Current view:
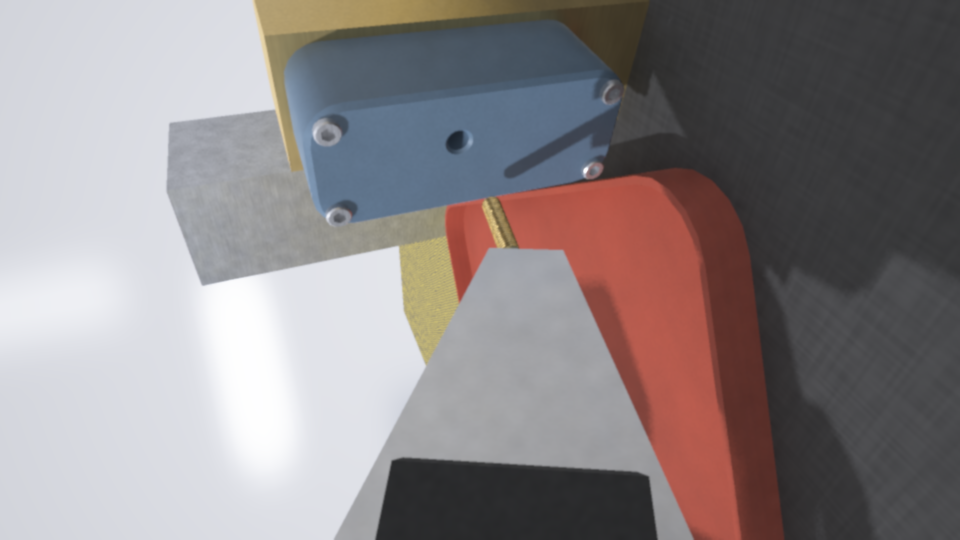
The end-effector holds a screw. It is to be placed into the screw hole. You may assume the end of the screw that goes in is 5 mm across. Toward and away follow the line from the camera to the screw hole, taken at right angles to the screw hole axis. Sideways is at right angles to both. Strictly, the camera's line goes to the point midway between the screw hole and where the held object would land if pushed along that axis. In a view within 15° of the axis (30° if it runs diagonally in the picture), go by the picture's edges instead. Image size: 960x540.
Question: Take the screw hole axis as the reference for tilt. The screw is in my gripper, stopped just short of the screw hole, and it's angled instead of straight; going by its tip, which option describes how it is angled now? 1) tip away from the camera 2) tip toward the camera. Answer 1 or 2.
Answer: 1
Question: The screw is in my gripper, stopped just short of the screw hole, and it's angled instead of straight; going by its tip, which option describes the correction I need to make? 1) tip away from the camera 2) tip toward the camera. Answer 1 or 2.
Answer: 2
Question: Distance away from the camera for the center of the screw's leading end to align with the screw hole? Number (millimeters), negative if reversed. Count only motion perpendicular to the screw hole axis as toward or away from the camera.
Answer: -17
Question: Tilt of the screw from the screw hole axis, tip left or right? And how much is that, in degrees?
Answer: Right, 5.7°
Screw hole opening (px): (459, 142)
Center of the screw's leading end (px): (491, 203)
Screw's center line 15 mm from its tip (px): (505, 239)
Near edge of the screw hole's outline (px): (454, 134)
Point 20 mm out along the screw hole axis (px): (488, 191)
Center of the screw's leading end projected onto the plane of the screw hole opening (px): (480, 186)
